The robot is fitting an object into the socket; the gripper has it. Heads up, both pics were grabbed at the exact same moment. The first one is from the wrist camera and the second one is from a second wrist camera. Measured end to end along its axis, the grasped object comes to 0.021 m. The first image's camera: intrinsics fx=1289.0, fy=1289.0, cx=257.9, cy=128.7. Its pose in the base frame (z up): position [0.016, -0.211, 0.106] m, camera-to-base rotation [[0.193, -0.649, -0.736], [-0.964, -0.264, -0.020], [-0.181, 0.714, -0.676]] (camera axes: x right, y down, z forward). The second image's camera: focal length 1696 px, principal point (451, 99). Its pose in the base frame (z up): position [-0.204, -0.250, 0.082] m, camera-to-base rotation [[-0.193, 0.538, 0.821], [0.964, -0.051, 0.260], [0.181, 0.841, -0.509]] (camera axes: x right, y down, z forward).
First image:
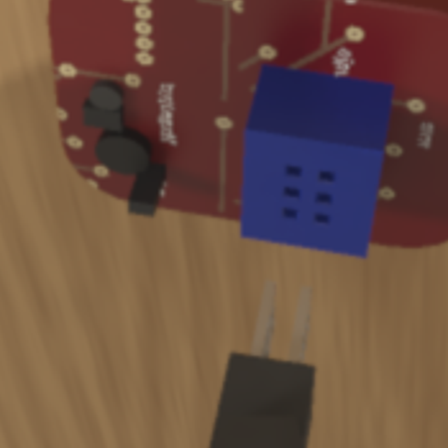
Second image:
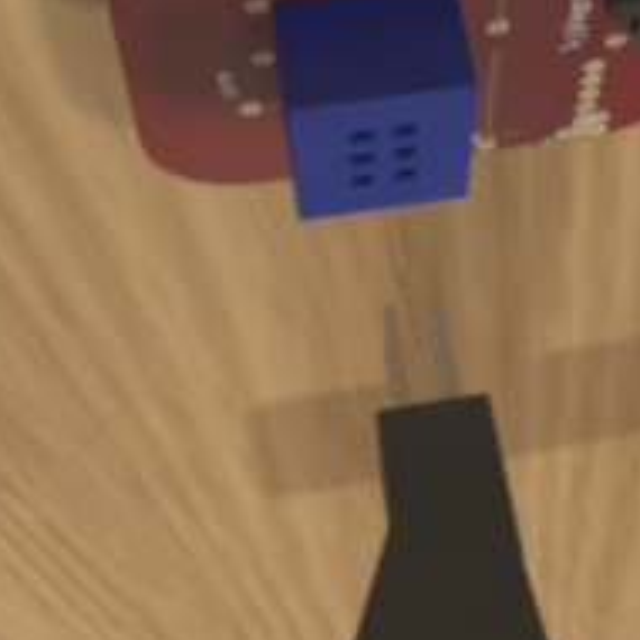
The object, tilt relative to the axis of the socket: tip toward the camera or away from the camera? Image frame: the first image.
Toward
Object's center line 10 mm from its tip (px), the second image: (435, 450)
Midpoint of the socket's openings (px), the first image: (308, 196)
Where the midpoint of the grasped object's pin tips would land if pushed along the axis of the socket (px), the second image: (380, 161)
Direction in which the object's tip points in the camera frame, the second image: [-0.18, -0.78, 0.60]
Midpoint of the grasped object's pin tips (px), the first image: (288, 304)
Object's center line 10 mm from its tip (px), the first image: (270, 395)
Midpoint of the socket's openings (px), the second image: (383, 156)

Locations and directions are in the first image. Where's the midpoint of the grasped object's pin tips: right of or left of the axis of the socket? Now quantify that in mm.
Right, 0.2 mm
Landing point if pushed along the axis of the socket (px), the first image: (310, 193)
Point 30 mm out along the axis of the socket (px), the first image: (257, 442)
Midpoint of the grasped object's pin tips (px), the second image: (412, 329)
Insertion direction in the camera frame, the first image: [0.18, -0.71, 0.68]
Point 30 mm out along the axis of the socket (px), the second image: (452, 522)

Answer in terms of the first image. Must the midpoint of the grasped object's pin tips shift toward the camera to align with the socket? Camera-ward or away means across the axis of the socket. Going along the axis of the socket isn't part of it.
No

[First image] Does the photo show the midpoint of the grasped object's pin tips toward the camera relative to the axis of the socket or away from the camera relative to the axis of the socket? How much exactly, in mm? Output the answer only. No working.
Toward, 0.7 mm
